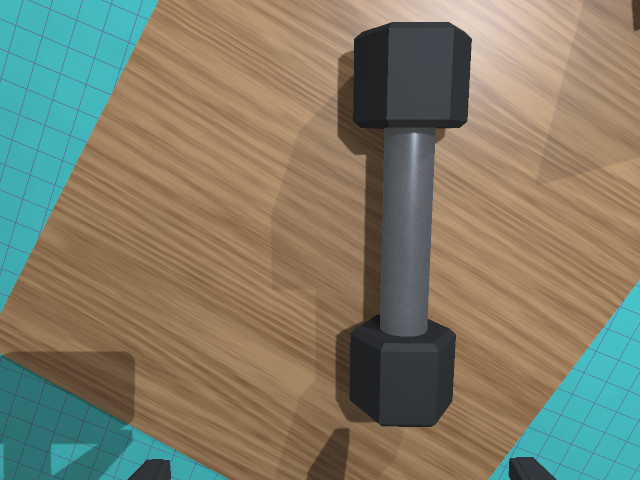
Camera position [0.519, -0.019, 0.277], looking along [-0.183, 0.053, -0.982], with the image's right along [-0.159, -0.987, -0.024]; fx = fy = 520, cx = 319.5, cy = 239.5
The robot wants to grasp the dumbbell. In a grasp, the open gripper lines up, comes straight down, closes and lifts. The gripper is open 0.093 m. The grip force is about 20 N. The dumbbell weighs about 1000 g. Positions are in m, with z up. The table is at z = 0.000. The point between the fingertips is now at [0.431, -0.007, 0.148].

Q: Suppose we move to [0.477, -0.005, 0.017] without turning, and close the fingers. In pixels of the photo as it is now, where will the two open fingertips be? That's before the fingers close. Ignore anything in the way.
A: [226, 229] and [409, 226]

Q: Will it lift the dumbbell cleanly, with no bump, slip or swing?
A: No

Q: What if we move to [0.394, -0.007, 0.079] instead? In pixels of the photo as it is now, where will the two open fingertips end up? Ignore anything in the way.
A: [239, 444] and [461, 442]

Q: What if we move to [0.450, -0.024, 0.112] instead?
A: [239, 346] and [517, 342]

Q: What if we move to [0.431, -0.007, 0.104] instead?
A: [208, 393] and [467, 390]

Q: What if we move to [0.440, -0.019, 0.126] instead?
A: [223, 393] and [521, 390]

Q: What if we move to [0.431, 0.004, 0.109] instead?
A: [175, 403] and [439, 401]

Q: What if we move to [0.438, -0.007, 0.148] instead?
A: [165, 445] and [506, 443]

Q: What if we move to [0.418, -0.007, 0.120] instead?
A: [204, 452] and [484, 450]
